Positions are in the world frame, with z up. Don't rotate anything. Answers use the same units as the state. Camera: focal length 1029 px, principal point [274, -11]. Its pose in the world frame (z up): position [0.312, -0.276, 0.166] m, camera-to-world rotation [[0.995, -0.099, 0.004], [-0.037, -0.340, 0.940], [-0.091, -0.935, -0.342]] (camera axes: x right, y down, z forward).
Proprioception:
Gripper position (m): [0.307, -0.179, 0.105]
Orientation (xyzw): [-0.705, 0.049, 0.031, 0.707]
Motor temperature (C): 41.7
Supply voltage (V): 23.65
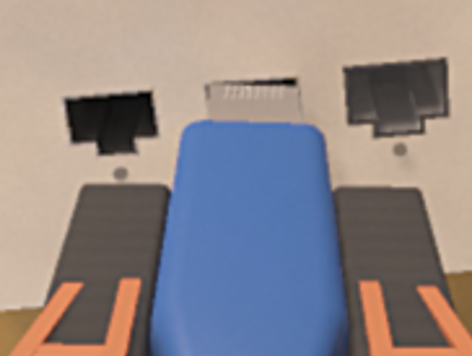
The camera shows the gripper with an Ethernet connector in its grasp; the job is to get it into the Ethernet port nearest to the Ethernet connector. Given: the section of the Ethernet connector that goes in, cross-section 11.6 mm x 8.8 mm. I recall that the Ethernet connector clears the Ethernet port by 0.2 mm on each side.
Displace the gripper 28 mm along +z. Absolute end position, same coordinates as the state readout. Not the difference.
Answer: [0.307, -0.179, 0.133]
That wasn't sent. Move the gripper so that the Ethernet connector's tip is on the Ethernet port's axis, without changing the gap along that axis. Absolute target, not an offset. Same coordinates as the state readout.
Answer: [0.307, -0.179, 0.105]
